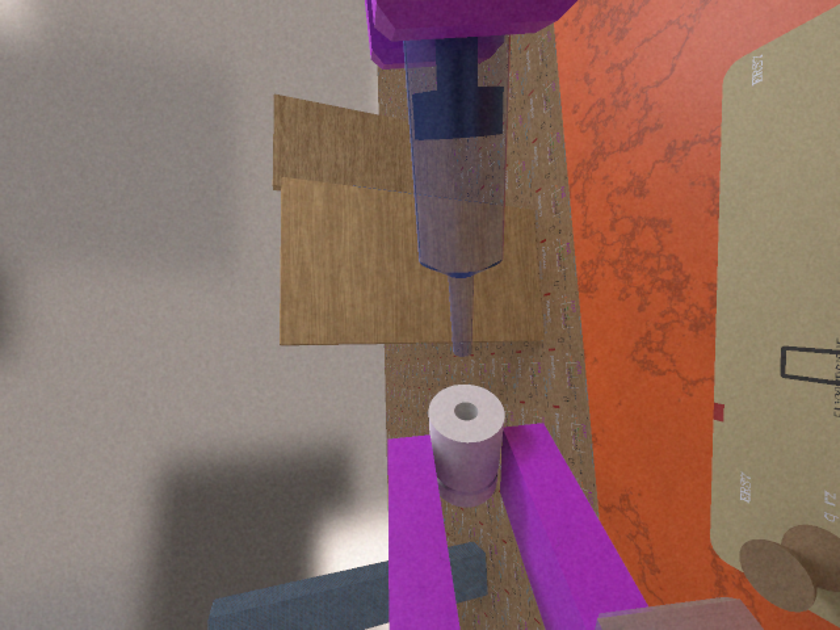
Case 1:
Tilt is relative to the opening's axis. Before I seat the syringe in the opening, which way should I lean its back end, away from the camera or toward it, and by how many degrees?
Toward the camera, by 7 degrees.
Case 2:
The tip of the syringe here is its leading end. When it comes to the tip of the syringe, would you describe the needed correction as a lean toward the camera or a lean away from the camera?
Away
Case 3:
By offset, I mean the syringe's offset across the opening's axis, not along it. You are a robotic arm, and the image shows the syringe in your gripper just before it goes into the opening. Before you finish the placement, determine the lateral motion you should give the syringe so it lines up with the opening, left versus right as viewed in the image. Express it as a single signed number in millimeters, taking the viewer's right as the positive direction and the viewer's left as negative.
+1 mm
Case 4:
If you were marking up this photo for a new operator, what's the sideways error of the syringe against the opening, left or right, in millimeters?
Left, 1 mm
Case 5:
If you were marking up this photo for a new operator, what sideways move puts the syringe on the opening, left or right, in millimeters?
Right, 1 mm
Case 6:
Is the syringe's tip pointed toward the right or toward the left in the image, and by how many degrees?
Toward the right, 2°
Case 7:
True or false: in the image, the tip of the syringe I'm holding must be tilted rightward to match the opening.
False
